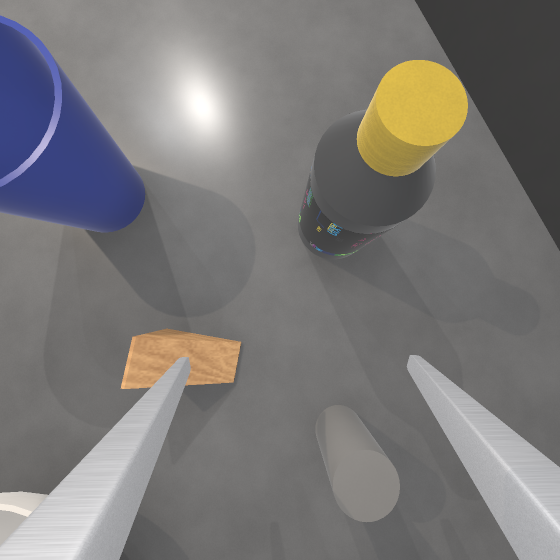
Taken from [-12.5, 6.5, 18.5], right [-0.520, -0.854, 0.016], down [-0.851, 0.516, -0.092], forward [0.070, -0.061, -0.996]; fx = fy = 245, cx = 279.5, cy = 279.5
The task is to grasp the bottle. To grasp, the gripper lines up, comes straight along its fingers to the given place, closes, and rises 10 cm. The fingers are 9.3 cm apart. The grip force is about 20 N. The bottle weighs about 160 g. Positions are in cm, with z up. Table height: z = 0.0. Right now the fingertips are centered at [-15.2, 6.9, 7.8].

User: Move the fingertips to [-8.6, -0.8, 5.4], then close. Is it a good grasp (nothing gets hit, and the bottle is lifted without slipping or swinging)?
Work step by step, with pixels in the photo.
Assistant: Open fingertips: [267, 175] and [432, 175]
Their height above the table: 5.4 cm
Way in: clear.
The fingers overlap it by 5.7 cm from their tips.
Width at the pads: 5.4 cm
Once gripped, the pads press on it head-on.
Weight: about 160 g
Center of mass: [352, 198]
The pads can hold that.
Answer: Yes.

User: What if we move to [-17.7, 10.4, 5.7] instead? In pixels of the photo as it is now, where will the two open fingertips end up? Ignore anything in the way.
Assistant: [168, 434] and [355, 431]

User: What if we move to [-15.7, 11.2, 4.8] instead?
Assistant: [145, 399] and [318, 397]
